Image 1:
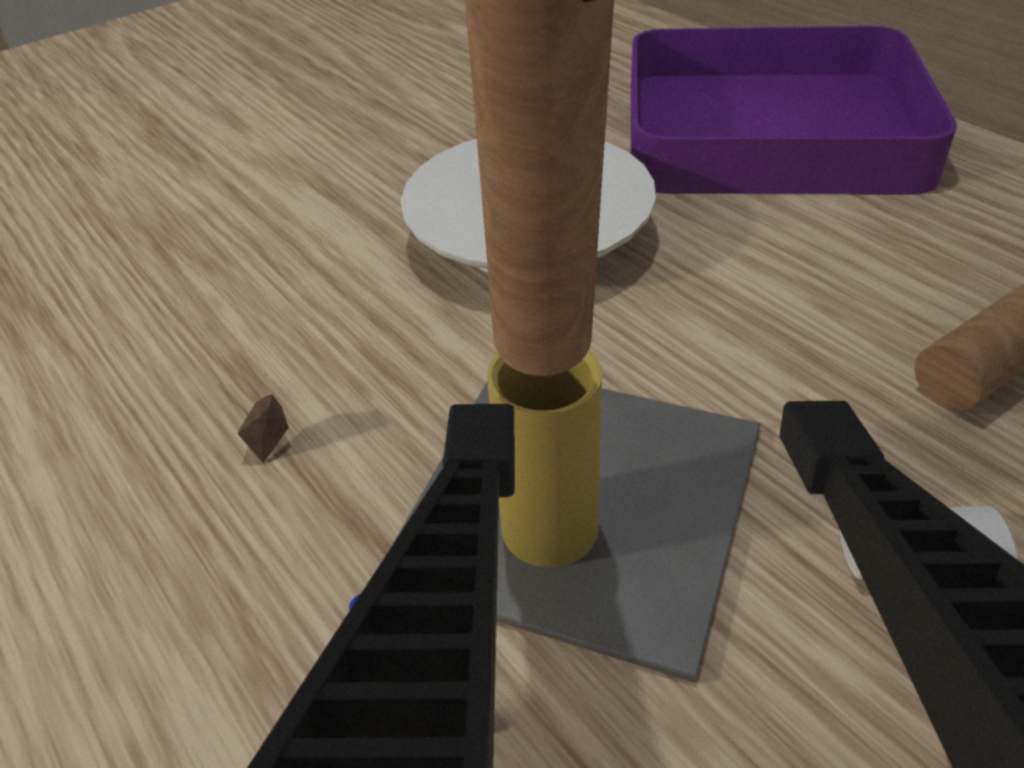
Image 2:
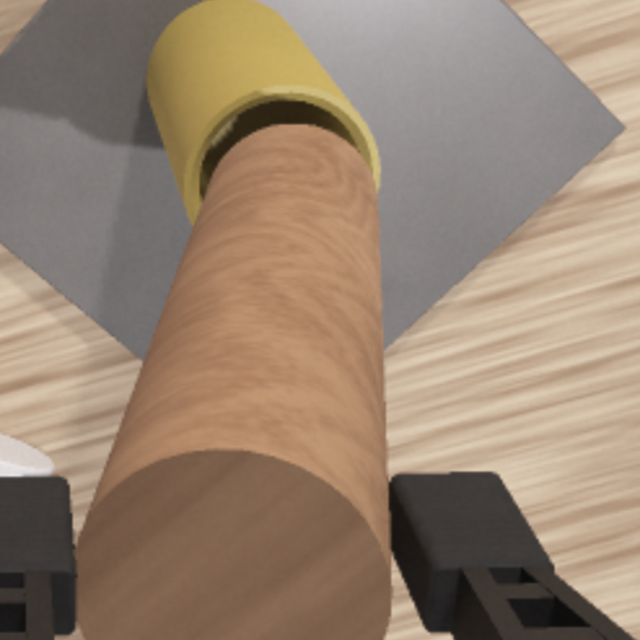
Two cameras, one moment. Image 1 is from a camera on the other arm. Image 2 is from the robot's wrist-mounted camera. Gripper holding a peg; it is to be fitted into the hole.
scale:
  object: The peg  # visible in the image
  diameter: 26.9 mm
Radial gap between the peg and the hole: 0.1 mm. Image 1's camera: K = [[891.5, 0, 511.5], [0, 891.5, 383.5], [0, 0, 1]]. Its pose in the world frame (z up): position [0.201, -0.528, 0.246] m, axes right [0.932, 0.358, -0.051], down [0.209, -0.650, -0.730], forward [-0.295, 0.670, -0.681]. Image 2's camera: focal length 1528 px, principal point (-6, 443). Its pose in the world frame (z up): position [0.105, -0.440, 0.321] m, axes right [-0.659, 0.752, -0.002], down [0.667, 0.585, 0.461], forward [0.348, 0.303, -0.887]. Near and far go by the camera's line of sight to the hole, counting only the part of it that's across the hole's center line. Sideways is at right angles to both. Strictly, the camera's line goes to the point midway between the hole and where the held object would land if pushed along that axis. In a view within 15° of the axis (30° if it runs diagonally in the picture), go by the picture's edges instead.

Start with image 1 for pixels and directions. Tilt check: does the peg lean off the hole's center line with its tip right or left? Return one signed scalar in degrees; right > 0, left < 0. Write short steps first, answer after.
Tip at (542, 335)
50 mm back along its center line: (541, 201)
If it were straight, that would be at (536, 171)
The difference has a component of 3.7 px right
At about 4.35 px/mm, that's 3.7 / 4.35 = 0.9 mm
Its rear end leans asin(0.9 / 50) = 1° that way, so its tip points left
So: -1
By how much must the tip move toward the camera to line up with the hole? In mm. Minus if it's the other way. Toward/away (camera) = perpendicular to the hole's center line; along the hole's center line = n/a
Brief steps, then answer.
Image 1: tip at (542, 335), hole at (544, 373)
Image 2: tip at (290, 208), hole at (281, 182)
Let g be the gap along the axis, d the offset away from image 1's camera, and s the offset to the right in image 1
s ≈ -0.2 mm
In image 1 it looks 10.3 mm out along the axis: 0.74 g + 0.67 d = 10.3
In image 2 it looks -0.6 mm across the axis (right is positive): 0.63 d - 0.78 s = -0.6
Solving: g = 15.0 mm, d = -1.2 mm
So: -1.2
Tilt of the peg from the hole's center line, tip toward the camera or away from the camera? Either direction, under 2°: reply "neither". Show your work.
If it were straight, the peg would be seen about 50° from end-on
It's seen about 37° from end-on
Its rear end leans 50 - 37 = 13° toward the camera, so its tip points away from the camera
So: away
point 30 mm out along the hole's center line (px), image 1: (541, 288)
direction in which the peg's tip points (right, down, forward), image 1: [0.03, 0.56, 0.83]
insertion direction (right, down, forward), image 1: [0.05, 0.73, 0.68]
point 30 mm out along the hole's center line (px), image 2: (314, 244)
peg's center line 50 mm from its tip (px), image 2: (274, 308)
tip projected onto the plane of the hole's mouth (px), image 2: (275, 179)
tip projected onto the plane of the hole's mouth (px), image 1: (544, 376)
